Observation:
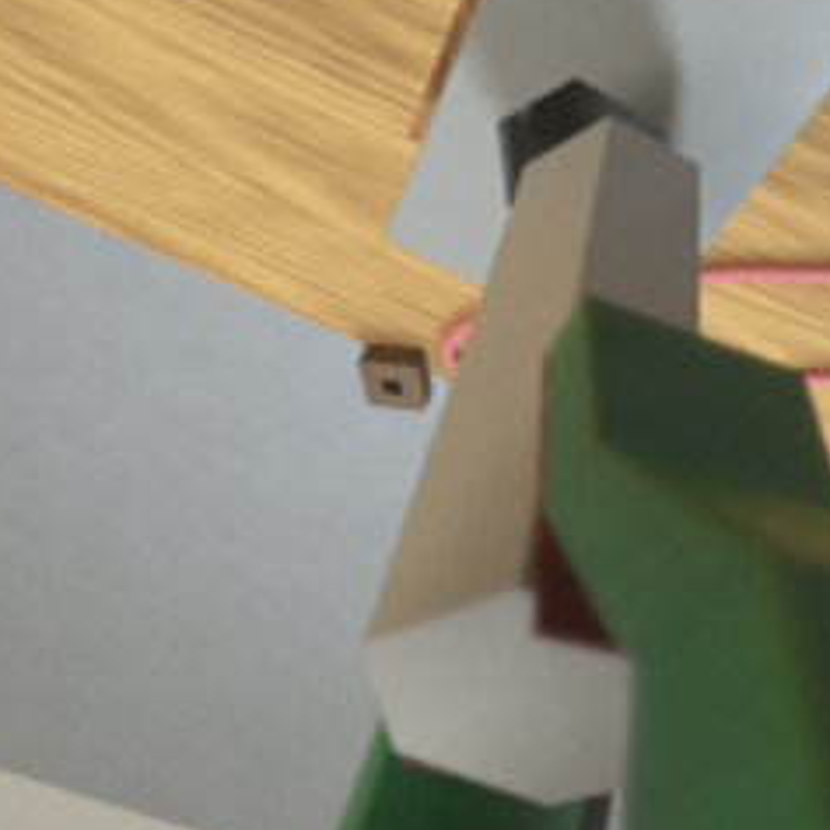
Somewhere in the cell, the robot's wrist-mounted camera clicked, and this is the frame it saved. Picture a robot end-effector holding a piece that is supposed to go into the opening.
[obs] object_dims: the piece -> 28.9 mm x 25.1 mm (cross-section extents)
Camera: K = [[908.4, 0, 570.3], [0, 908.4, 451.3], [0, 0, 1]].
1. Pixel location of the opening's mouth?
(581, 169)

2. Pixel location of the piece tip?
(613, 212)

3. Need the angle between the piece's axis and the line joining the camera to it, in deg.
26.5°

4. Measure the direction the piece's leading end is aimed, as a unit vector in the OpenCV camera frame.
[0.11, -0.65, 0.75]

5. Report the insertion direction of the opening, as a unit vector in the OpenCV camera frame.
[0.18, -0.73, 0.65]

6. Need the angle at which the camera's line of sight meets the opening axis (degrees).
32.3°

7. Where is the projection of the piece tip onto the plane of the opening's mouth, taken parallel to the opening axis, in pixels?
(626, 162)

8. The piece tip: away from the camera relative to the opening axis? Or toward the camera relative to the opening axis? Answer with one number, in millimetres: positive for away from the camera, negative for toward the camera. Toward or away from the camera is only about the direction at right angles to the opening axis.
-4

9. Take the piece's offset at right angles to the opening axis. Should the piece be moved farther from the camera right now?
Yes

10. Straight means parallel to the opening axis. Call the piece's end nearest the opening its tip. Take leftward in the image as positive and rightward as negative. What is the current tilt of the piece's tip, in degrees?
2.5°

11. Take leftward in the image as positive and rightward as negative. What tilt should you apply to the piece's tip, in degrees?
-2.5°

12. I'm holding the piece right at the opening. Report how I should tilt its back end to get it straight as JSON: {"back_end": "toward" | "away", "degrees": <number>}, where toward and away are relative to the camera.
{"back_end": "away", "degrees": 7.9}

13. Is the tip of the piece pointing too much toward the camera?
No
